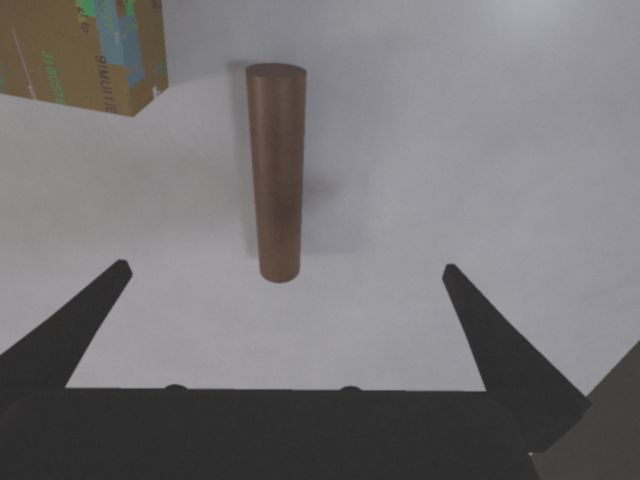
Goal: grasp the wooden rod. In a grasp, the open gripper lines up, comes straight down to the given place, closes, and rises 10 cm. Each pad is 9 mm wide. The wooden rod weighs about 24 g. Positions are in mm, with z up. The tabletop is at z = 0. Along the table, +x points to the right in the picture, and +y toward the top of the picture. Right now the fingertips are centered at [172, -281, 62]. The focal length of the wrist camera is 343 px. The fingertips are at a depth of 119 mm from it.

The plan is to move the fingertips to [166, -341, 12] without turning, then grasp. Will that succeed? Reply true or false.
false

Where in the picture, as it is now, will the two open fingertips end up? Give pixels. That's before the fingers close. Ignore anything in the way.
[193, 282] and [385, 284]

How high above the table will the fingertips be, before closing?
12 mm

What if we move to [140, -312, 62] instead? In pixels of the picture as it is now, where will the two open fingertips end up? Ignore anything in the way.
[78, 322] and [348, 325]

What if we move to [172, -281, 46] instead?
[148, 237] and [432, 241]

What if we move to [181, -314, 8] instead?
[212, 240] and [418, 243]

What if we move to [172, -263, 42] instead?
[137, 190] and [441, 195]

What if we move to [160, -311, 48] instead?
[142, 293] and [393, 296]

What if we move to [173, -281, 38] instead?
[158, 223] and [429, 227]
